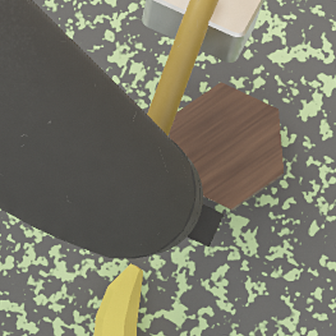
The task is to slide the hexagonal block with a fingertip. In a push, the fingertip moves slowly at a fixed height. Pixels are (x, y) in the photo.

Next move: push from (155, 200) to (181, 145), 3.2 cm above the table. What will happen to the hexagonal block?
It slides, and turns clockwise by about 25° (seen from above).
